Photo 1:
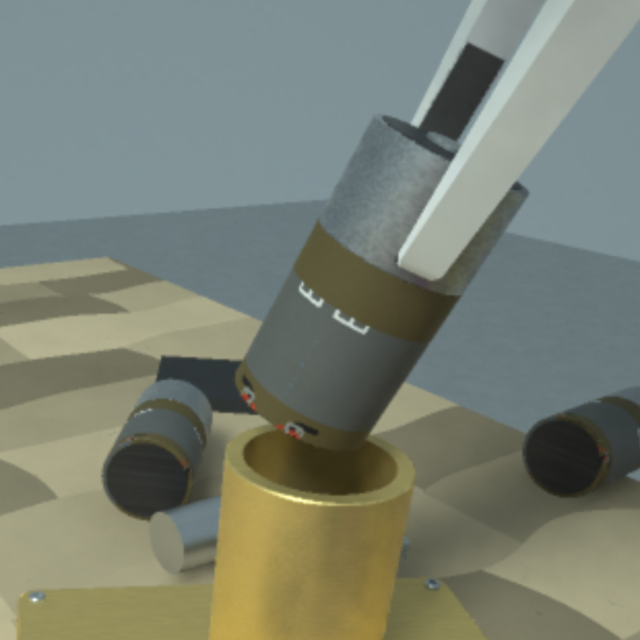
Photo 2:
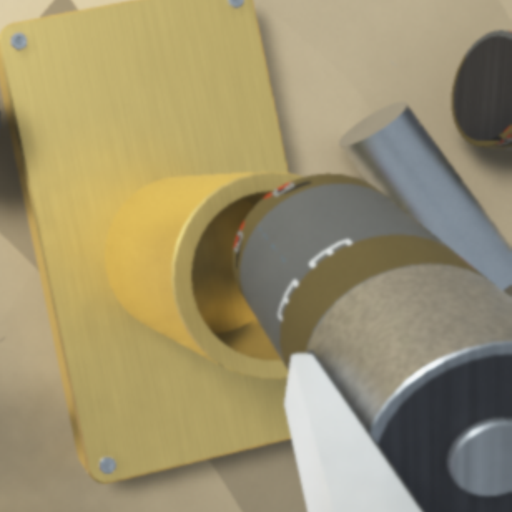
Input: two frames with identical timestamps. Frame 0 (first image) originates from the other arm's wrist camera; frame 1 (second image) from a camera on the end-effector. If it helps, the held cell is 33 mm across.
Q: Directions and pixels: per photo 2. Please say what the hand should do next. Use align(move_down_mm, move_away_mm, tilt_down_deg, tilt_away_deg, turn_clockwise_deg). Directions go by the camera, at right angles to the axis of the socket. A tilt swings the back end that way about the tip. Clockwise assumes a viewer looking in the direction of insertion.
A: align(6.2, -2.7, -22, 1, 0)
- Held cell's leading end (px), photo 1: (299, 407)
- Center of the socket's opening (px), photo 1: (319, 458)
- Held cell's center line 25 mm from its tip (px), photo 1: (355, 313)
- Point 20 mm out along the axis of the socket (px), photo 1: (330, 377)
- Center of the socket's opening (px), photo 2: (273, 275)
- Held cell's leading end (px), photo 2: (316, 251)
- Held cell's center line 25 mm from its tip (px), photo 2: (371, 315)
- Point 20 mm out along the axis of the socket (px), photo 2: (321, 286)
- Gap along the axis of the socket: 10.9 mm
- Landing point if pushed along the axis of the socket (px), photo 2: (291, 248)
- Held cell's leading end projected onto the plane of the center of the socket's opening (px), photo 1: (293, 450)
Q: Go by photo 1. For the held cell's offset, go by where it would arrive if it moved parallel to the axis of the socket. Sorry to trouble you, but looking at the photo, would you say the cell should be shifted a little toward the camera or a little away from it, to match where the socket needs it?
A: toward
